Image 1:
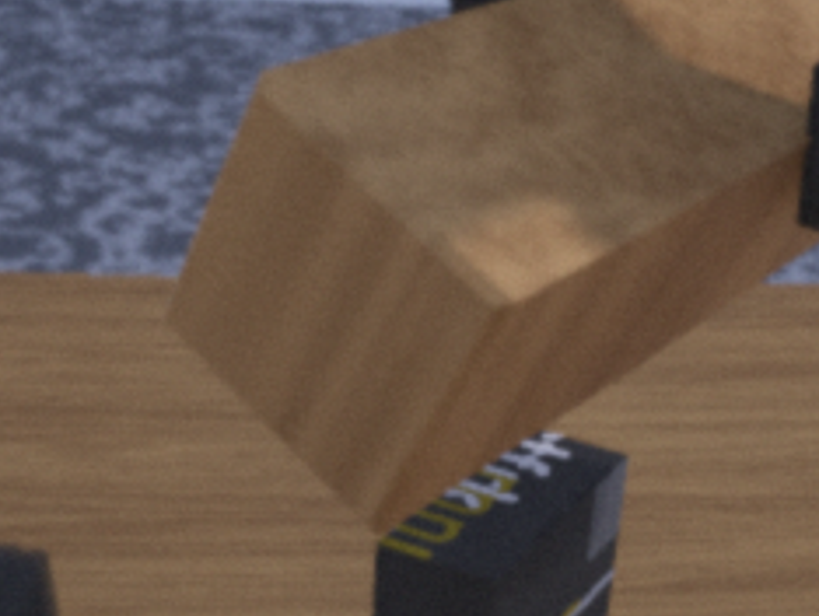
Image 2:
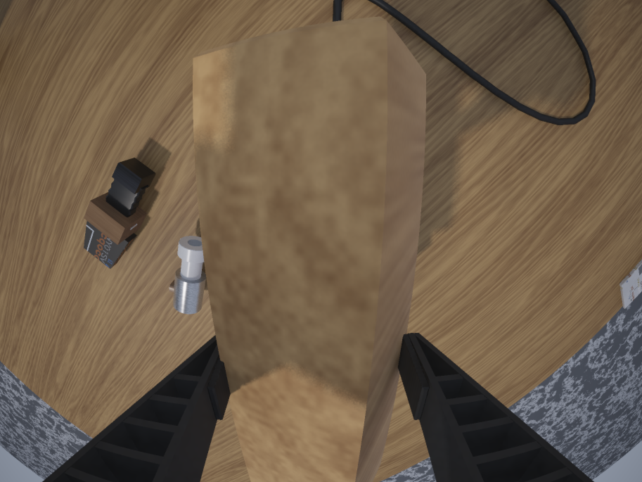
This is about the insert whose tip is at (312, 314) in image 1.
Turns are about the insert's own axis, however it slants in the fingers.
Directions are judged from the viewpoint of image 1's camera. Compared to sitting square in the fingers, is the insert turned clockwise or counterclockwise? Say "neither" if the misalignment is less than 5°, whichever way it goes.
clockwise

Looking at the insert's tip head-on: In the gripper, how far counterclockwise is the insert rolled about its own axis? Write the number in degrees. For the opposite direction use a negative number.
-26

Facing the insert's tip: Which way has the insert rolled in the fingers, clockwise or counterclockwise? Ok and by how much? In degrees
26° clockwise
